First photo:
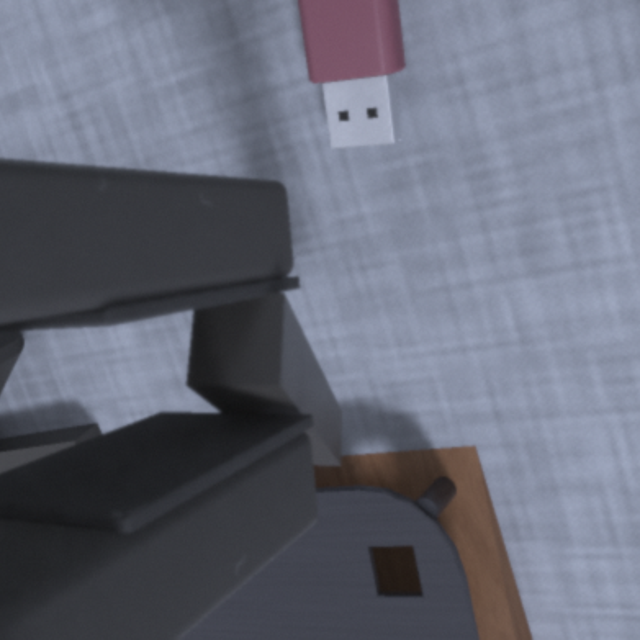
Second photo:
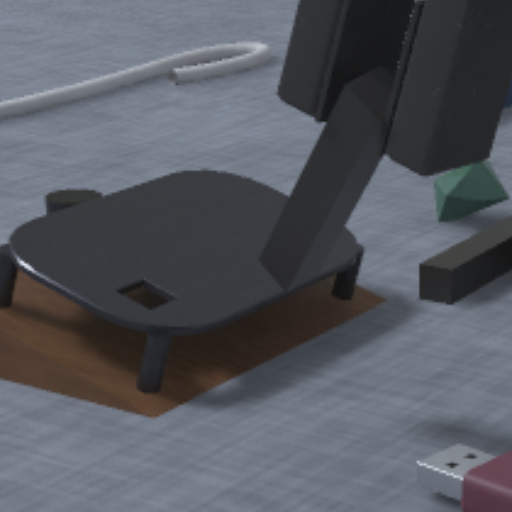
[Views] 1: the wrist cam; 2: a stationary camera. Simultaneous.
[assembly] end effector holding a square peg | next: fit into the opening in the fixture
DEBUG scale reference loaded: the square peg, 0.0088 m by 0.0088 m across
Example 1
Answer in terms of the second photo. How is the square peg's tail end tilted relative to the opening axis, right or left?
Right
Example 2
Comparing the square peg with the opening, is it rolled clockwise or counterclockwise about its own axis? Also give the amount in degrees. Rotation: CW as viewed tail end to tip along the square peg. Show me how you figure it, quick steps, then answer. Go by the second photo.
Across its tip, its midline runs from [274, 249] to [302, 282]
Matched to the opening, that would run from [273, 251] to [304, 281]
So it's rolled about 6° clockwise
Answer: 6° clockwise
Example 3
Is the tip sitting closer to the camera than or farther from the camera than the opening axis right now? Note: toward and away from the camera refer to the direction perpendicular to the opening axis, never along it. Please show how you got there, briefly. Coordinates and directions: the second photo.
The second photo: tip at [288, 266], opening at [147, 293]
The first photo: tip at [315, 437], opening at [394, 571]
Let g be the gap along the axis, d the offset away from the second photo's camera, and s the offset to the right in the second photo
s ≈ 26.3 mm
In the second photo it looks 10.8 mm out along the axis: 0.89 g + 0.46 d - 0.02 s = 10.8
In the first photo it looks -6.7 mm out along the axis: 0.54 g + 0.83 d - 0.16 s = -6.7
Solving: g = 21.5 mm, d = -17.0 mm
Answer: Closer
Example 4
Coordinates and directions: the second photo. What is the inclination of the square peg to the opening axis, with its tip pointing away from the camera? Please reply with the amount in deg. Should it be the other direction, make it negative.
31
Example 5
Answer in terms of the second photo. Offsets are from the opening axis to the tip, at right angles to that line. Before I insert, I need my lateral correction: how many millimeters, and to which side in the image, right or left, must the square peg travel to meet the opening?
26.3 mm, left
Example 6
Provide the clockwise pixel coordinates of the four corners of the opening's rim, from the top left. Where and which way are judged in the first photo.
[367, 547], [412, 546], [422, 596], [377, 595]
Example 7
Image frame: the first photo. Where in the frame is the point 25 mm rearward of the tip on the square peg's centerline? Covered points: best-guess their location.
[291, 408]
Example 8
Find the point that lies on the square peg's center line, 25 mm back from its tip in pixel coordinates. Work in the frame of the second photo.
[324, 197]
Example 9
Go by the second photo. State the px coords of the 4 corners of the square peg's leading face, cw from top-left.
[258, 259], [291, 240], [319, 272], [286, 293]
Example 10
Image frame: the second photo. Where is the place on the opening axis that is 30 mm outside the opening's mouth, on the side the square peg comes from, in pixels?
[176, 163]
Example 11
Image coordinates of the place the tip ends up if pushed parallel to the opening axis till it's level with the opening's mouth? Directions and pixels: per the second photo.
[265, 359]
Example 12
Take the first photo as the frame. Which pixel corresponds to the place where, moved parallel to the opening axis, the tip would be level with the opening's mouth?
[364, 407]
